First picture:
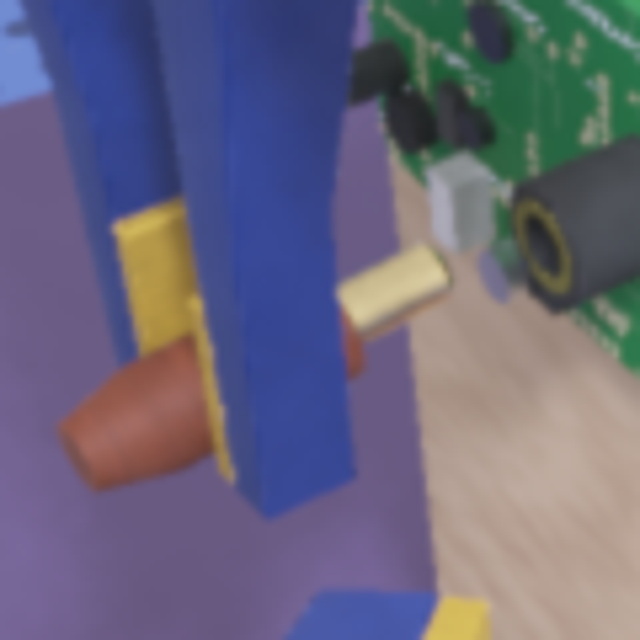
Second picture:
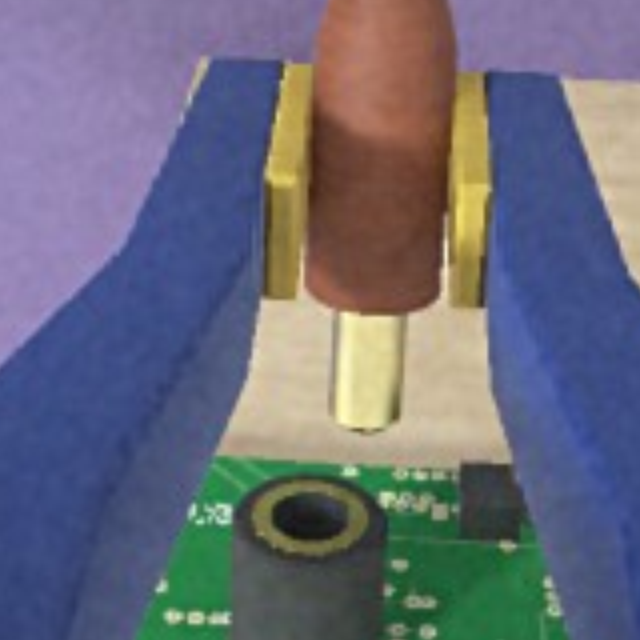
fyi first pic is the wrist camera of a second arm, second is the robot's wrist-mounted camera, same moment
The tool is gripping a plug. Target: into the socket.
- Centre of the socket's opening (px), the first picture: [543, 246]
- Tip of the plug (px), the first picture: [440, 267]
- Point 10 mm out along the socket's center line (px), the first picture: [448, 288]
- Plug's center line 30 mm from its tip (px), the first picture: [141, 424]
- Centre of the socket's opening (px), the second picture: [310, 516]
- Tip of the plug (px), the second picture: [364, 420]
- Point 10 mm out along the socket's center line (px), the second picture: [315, 405]
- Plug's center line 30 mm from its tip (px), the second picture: [387, 36]
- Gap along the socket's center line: 8.5 mm
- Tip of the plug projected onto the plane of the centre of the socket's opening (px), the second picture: [358, 514]
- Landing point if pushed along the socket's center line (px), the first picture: [520, 231]

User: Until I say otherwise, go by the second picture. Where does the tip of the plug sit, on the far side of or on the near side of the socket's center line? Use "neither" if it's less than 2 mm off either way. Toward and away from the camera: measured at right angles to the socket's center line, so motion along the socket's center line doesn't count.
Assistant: neither

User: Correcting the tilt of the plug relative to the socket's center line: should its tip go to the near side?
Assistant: No

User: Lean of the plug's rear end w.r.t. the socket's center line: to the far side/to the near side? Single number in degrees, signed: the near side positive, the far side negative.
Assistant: -5.1

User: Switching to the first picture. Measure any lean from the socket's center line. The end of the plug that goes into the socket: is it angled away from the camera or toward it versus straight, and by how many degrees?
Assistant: Toward the camera, 3.5°

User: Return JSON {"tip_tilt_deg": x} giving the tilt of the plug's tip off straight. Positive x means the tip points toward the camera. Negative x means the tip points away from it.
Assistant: {"tip_tilt_deg": 3.5}

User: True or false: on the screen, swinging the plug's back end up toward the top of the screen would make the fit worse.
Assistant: False

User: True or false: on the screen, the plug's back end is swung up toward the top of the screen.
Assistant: False
